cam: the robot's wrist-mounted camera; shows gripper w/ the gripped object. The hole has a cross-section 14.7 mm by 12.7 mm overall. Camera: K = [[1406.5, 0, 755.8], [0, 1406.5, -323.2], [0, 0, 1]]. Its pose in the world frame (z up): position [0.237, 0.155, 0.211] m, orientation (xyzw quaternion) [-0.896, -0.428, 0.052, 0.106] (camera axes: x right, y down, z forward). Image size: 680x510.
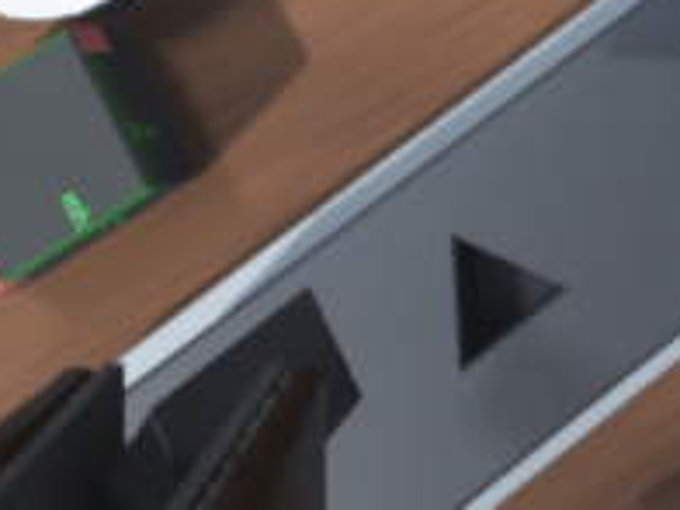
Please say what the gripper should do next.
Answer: Tilt the gripped object's rear end 3° left, pivoting on its tip. Roll it 37° counterclockwise, as seen from its rear end. Shift the gripped object 13.2 mm right. Then push it straight in.
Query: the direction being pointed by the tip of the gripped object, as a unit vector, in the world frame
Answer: [-0.04, -0.03, -1.00]
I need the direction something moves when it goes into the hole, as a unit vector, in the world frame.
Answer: [0.00, 0.00, -1.00]
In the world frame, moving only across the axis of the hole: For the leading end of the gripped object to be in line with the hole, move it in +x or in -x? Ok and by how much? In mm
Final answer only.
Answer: 8.2 mm +x
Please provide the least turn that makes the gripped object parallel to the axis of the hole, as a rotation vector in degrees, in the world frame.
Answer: [2, -3, 0]
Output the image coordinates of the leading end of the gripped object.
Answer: (305, 358)
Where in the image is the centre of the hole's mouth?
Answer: (493, 298)
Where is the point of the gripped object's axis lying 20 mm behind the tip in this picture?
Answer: (244, 417)
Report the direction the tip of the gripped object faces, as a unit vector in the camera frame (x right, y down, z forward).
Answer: [-0.05, 0.22, 0.97]
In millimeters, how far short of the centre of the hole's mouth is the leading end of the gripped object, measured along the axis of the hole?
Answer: Hard to tell when looking along the axis: probably 19 to 39 mm. A look from the side would settle it.
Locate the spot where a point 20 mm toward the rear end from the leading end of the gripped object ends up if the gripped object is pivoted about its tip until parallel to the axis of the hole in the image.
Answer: (231, 414)
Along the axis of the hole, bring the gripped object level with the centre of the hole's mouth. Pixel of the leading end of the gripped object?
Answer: (383, 299)
